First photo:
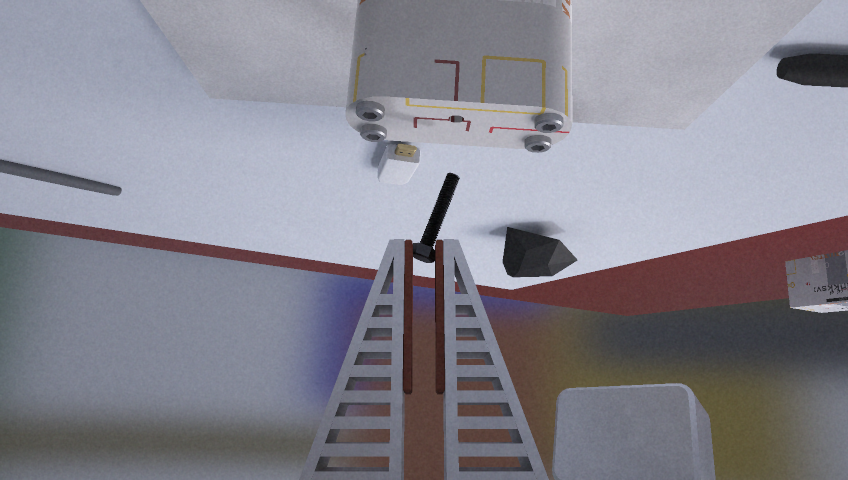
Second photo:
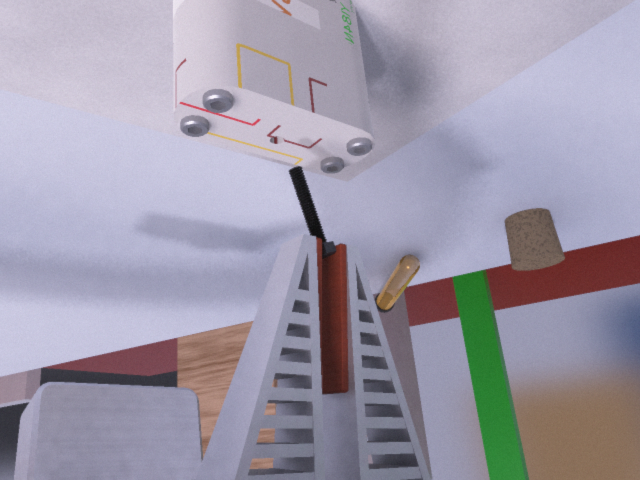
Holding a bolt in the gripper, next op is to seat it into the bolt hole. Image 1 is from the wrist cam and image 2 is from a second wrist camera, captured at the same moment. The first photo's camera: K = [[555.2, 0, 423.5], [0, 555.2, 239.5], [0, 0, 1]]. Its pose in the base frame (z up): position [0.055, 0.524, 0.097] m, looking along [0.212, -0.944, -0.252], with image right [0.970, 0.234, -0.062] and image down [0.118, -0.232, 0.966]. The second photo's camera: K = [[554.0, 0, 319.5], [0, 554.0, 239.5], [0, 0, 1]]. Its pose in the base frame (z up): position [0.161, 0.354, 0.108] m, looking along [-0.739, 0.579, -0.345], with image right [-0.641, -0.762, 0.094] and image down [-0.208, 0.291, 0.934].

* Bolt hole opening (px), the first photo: (456, 119)
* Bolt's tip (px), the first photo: (453, 175)
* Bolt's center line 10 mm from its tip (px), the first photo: (436, 218)
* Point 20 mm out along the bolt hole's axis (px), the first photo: (451, 213)
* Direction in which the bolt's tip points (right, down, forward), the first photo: [0.36, -0.90, 0.25]
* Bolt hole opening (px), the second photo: (277, 140)
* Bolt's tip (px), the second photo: (295, 168)
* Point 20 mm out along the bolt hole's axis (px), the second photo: (283, 224)
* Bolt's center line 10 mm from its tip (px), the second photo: (310, 214)
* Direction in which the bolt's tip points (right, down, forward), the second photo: [-0.32, -0.94, 0.14]
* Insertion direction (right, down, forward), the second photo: [-0.09, -0.93, 0.34]
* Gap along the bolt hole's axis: 10.0 mm
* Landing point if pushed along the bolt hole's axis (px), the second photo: (291, 126)
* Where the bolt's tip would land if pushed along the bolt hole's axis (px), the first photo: (455, 132)

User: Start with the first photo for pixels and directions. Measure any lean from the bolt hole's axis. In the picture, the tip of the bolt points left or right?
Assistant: right

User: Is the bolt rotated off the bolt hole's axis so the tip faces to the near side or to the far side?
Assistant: Far side

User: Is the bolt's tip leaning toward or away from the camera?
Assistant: It's leaning away from the camera.

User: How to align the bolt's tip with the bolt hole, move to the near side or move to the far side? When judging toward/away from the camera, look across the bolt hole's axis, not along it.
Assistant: Near side

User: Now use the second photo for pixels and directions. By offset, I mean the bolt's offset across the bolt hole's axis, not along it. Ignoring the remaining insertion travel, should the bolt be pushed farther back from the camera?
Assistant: Yes.

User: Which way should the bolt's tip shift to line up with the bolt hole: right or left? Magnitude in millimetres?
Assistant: 3.3 mm left

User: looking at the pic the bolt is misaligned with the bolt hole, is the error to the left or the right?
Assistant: to the right
